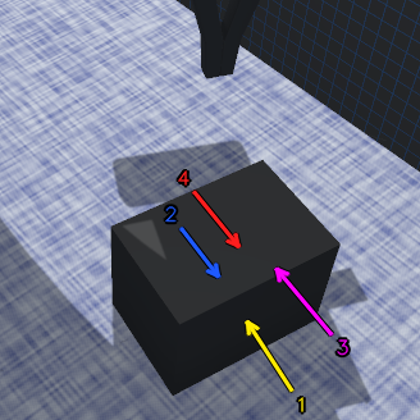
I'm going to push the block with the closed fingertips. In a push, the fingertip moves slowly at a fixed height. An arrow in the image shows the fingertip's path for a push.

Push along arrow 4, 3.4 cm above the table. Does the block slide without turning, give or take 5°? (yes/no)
no
